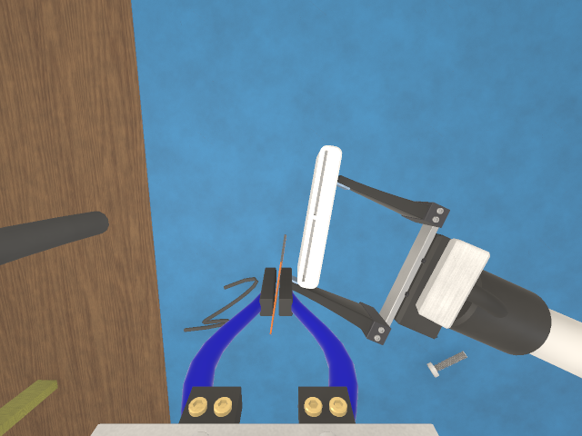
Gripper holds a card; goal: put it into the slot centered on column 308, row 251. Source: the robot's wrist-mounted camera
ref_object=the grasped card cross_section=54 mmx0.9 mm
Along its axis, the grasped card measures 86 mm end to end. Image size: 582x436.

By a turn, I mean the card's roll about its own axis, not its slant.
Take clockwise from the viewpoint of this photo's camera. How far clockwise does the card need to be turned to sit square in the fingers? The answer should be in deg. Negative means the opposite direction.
-8
